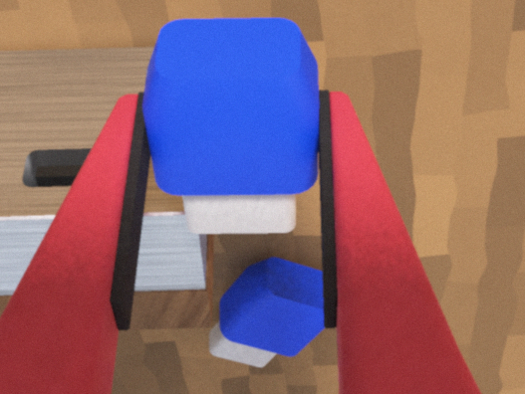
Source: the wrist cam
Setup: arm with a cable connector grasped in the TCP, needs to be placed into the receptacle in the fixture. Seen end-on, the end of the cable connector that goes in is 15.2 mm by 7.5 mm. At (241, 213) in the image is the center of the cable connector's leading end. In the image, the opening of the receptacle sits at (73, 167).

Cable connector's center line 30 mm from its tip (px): (229, 53)
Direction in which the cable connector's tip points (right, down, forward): [0.02, 0.66, 0.75]
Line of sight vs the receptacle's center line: 43.2°
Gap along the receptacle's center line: 7.8 mm
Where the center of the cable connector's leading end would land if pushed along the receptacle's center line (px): (244, 246)

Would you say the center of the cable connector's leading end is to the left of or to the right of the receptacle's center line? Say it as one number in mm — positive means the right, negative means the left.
23.2

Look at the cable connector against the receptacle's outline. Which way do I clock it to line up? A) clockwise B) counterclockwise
B

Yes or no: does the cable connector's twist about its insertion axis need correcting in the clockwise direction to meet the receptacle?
No

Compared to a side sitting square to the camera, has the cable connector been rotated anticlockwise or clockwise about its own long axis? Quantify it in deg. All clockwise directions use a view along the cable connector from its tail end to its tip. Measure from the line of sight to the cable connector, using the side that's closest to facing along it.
Clockwise, 5.1°

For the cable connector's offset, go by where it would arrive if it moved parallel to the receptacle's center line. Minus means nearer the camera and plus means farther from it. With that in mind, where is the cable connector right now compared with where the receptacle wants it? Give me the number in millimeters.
-21.2 mm

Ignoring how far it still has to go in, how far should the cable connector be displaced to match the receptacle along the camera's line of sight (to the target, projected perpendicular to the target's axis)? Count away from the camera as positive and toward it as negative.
+21.2 mm

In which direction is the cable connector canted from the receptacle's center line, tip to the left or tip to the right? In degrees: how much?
Right, 0.5°
